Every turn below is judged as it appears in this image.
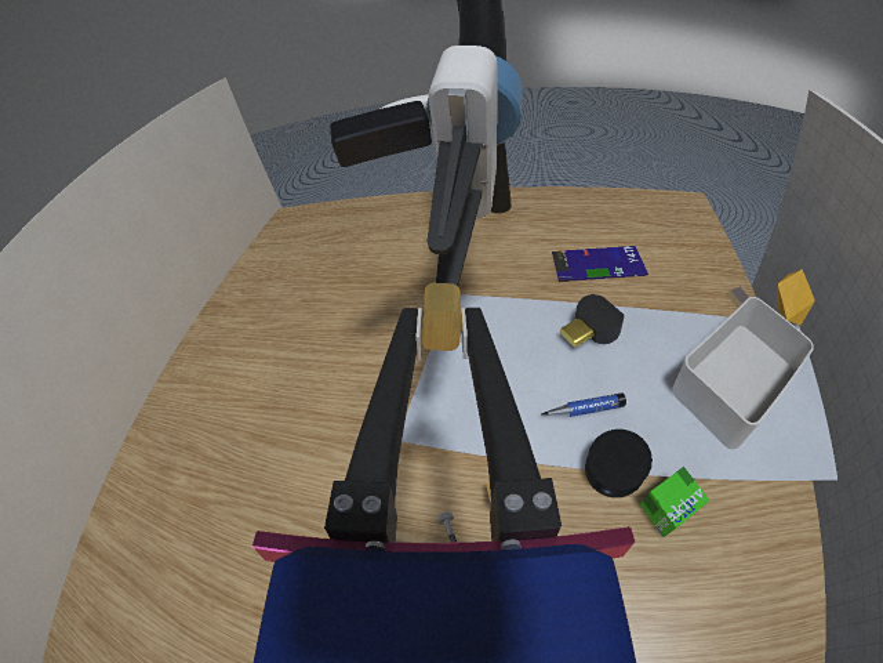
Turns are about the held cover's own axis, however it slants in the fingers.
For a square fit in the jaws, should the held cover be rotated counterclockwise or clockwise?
Counterclockwise
